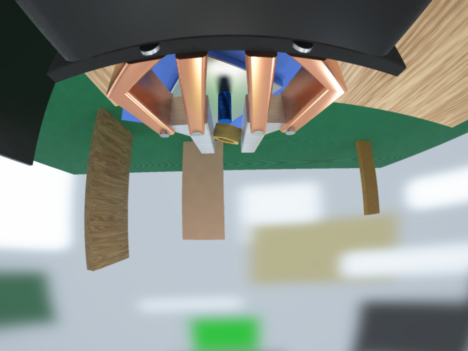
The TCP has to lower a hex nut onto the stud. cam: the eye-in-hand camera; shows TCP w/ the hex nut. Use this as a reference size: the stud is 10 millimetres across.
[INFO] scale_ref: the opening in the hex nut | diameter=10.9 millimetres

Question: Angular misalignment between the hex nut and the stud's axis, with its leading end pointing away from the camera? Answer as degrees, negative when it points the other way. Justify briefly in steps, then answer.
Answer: If it were straight, the hex nut would be seen about 65° from end-on
It's seen about 77° from end-on
Its rear end leans 77 - 65 = 12° farther from the camera, so its leading end points closer to the camera
So: -12
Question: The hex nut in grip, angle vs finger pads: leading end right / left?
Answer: right
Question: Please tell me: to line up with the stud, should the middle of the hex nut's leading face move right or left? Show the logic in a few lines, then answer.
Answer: Leading end at (229, 127), stud at (224, 122)
Gap along the axis ≈ 10.3 mm
Pushed straight on, it lands at (228, 112)
Its miss has a component of 4.1 px right
Scale that way ≈ 1.5 px/mm
Offset = 4.1 / 1.5 = 2.7 mm
So: left
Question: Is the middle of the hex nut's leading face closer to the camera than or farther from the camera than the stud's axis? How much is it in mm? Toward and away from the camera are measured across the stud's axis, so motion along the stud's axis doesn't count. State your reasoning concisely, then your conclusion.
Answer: Leading end at (229, 127), stud at (224, 122)
Gap along the axis ≈ 10.3 mm
Pushed straight on, it lands at (228, 112)
Its miss has a component of 9.2 px closer to the camera
Scale that way ≈ 0.68 px/mm
Offset = 9.2 / 0.68 = 13.5 mm
So: closer, 13.5 mm
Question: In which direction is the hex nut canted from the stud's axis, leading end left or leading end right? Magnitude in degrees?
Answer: right, 16°
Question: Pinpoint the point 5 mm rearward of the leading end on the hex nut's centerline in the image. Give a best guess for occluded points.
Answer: (227, 134)
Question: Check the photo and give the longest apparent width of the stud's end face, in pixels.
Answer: 14 px
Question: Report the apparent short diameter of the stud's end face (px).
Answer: 6 px
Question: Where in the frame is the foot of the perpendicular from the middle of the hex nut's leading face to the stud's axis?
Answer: (225, 135)
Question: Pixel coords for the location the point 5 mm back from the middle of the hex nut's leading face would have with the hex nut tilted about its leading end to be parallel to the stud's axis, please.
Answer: (229, 134)
